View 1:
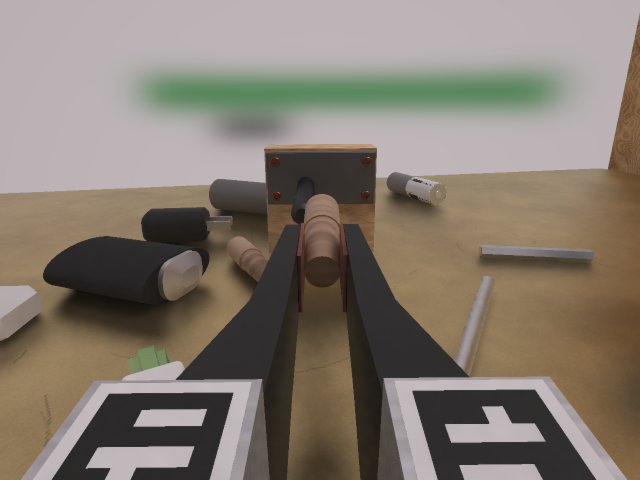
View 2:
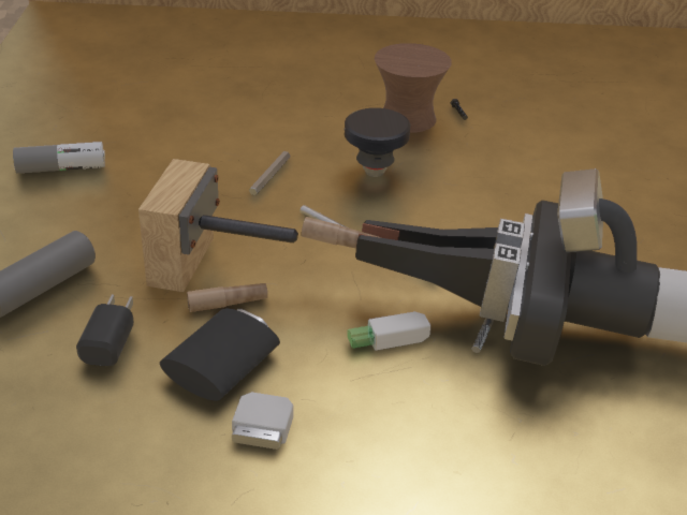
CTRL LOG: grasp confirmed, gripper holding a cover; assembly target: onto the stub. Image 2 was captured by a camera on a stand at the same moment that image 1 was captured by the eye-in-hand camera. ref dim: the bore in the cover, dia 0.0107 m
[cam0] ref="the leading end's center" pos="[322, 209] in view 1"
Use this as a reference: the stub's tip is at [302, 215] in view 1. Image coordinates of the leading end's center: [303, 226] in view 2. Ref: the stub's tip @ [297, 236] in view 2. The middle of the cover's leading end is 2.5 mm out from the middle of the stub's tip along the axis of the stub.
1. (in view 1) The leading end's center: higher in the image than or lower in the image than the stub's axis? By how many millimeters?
3 mm higher
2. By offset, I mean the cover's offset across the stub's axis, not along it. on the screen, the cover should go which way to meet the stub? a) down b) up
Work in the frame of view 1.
a
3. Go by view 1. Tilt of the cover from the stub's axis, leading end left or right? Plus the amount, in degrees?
1 degree right
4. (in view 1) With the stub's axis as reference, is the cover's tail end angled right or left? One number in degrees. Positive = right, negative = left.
-1
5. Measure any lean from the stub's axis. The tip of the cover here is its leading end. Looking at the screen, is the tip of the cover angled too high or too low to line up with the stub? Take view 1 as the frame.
Too high
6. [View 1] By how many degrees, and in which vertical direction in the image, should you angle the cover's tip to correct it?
6° down
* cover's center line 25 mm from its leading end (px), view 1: [322, 233]
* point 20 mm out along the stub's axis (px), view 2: [325, 240]
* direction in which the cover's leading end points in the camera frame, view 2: [-0.97, -0.24, 0.10]
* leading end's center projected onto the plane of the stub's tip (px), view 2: [300, 226]
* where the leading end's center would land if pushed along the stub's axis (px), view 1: [321, 208]
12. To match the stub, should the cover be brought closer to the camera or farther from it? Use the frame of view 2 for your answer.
Closer
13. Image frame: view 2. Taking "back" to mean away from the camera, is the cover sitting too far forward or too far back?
too far back
